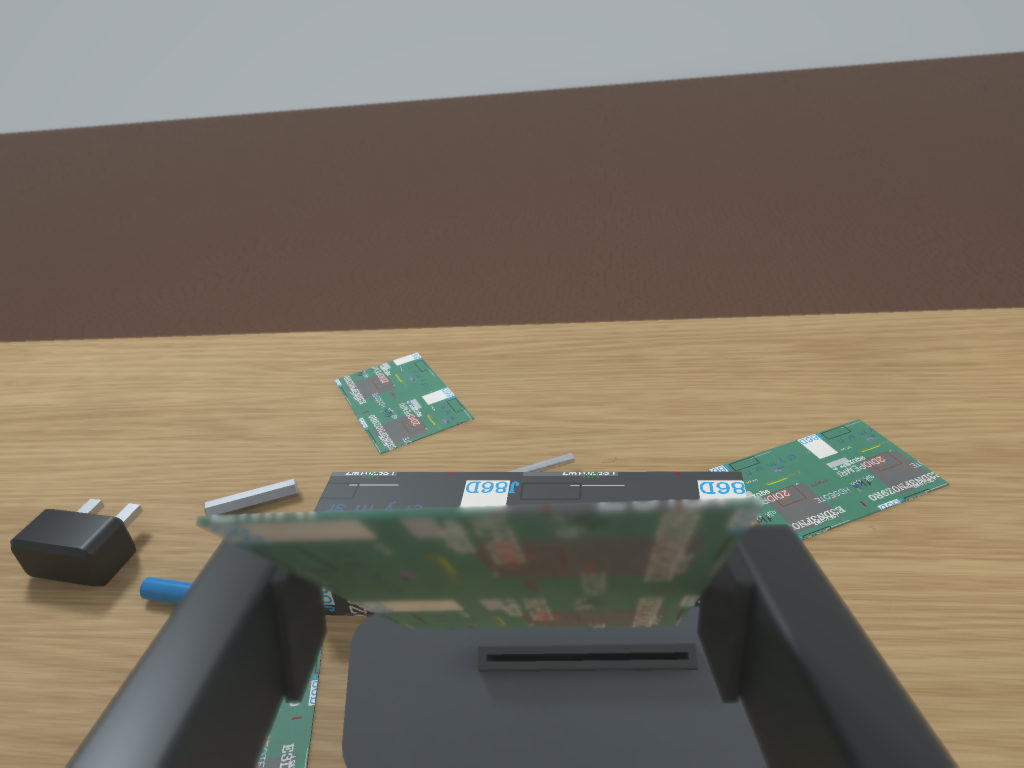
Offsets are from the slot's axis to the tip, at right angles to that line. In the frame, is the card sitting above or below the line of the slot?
Above
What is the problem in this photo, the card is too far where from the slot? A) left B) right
A
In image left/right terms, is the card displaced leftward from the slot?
Yes
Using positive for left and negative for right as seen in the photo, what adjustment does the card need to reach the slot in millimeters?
-7.6 mm
